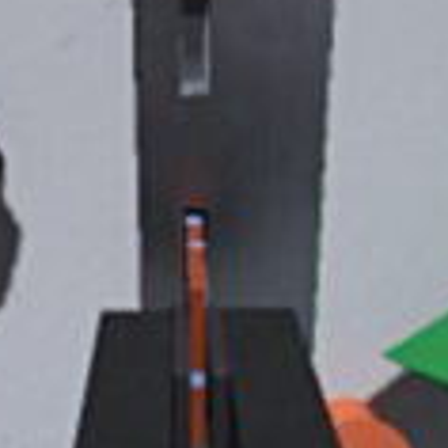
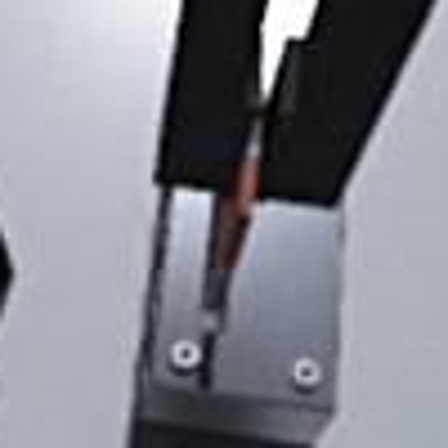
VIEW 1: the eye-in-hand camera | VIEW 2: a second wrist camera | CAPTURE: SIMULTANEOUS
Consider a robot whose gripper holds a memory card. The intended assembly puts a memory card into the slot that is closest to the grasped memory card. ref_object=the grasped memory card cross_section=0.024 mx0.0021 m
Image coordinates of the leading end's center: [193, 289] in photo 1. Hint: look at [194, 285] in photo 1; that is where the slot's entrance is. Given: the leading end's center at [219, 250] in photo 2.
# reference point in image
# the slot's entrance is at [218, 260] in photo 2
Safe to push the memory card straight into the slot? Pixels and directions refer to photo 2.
Yes. It's lined up and straight, so slide it straight in.
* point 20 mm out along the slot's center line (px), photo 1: [197, 330]
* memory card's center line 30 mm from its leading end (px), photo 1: [196, 364]
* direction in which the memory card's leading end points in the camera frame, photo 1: [0.05, -0.42, 0.91]
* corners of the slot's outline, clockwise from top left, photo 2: [213, 193], [236, 196], [224, 332], [199, 329]
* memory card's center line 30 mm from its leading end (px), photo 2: [249, 149]
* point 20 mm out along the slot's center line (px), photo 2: [237, 199]
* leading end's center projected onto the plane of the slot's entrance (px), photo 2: [217, 258]
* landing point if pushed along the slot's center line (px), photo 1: [192, 283]
